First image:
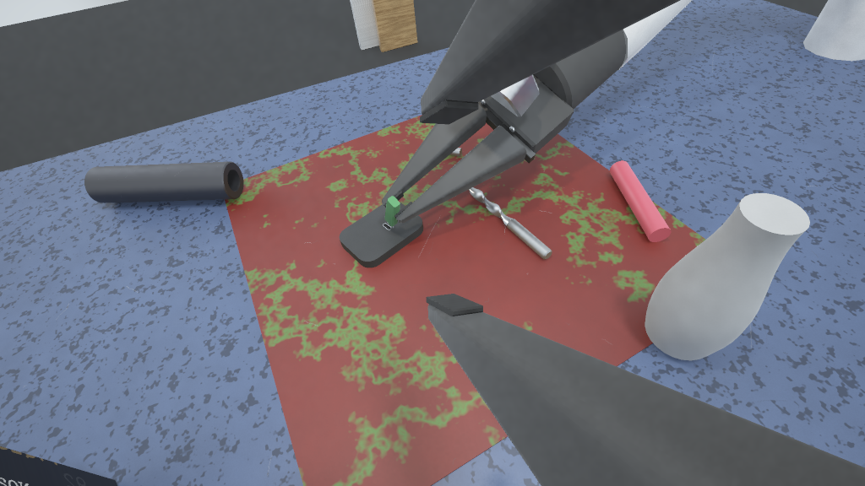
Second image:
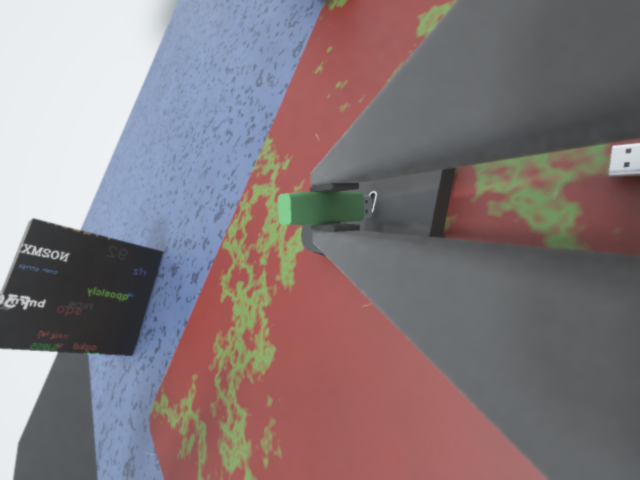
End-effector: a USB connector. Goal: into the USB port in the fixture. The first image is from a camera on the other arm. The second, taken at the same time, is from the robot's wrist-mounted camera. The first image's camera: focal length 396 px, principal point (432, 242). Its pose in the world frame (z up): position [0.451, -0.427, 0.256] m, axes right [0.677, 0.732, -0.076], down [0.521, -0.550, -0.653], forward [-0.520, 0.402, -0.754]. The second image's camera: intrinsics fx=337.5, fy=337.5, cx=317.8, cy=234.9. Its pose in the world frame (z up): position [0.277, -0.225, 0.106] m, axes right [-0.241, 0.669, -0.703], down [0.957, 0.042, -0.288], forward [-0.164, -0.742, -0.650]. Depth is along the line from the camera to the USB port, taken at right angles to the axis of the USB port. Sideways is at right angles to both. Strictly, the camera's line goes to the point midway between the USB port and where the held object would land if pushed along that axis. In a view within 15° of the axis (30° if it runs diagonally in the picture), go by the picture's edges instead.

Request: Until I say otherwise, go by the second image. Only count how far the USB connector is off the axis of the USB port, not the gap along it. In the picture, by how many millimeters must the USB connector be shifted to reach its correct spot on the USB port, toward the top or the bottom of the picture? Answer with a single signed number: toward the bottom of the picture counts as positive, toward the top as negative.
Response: -1.4 mm
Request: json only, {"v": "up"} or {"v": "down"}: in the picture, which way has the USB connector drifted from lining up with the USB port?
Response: {"v": "down"}
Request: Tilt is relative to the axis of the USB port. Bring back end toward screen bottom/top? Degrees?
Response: Toward screen top, 20°
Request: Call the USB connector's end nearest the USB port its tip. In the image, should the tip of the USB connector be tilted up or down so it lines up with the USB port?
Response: down
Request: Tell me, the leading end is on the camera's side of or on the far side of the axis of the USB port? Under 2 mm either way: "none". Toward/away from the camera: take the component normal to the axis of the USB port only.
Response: camera's side
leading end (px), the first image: (390, 224)
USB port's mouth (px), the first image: (387, 226)
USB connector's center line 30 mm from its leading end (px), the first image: (392, 207)
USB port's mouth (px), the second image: (371, 202)
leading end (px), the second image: (369, 206)
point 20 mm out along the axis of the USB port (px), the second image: (337, 183)
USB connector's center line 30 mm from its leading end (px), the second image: (308, 208)
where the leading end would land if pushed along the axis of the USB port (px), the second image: (374, 208)
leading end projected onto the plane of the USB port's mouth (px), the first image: (391, 226)
